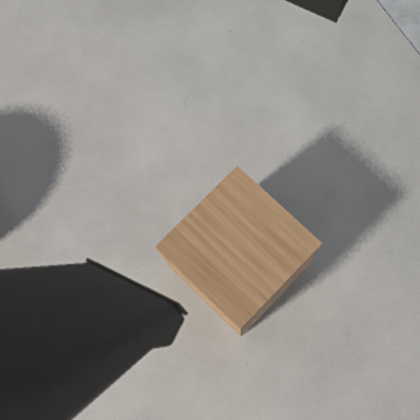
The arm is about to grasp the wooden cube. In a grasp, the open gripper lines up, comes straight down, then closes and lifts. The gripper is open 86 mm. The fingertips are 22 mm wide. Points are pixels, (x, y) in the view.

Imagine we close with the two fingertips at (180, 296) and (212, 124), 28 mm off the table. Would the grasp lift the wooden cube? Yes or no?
No
